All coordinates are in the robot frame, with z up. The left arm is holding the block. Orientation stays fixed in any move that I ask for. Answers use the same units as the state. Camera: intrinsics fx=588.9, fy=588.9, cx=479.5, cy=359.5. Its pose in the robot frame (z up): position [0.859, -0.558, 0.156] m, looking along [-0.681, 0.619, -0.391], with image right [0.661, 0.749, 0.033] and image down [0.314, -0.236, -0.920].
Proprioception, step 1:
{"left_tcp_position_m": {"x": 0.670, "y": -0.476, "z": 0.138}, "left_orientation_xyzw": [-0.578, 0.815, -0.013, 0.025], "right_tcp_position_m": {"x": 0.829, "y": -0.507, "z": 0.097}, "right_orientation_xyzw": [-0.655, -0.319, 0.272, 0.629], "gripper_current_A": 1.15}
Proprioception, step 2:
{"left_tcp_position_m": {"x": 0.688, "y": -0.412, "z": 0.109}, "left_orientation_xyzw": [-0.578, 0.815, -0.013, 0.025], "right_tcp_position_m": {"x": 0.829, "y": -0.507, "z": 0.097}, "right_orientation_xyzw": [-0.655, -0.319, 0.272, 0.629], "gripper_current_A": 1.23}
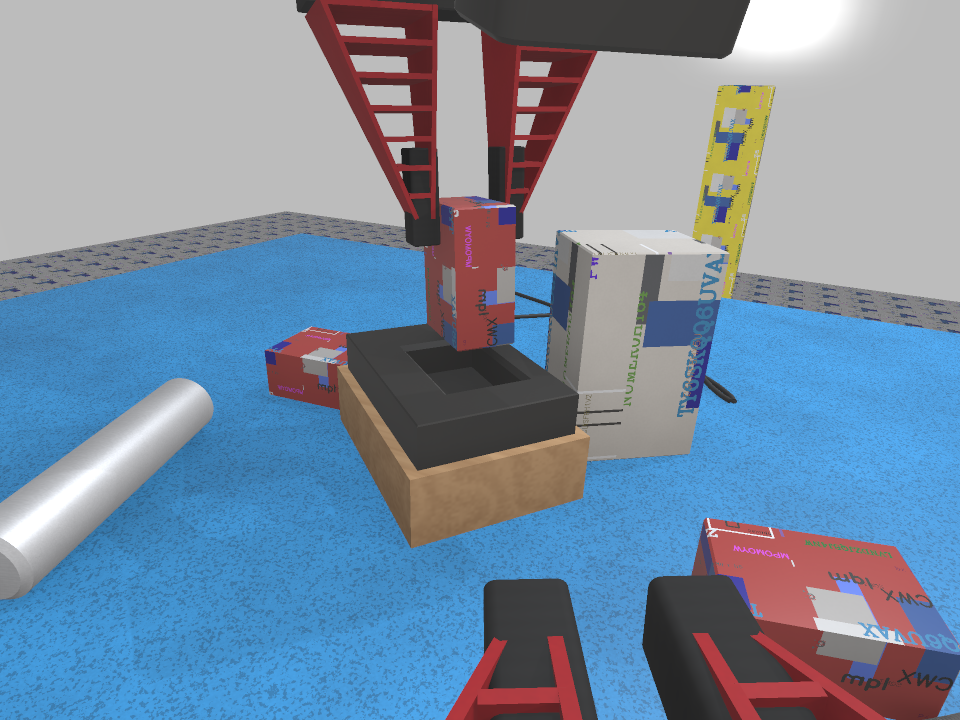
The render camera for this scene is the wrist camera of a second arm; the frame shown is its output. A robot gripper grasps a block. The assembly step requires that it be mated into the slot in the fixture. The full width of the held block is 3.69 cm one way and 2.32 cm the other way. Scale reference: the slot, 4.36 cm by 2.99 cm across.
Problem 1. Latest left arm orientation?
[-0.578, 0.815, -0.013, 0.025]

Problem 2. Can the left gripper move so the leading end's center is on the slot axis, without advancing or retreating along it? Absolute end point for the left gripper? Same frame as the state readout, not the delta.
{"x": 0.698, "y": -0.423, "z": 0.109}

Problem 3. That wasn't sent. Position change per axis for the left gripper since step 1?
{"x": 0.018, "y": 0.064, "z": -0.029}
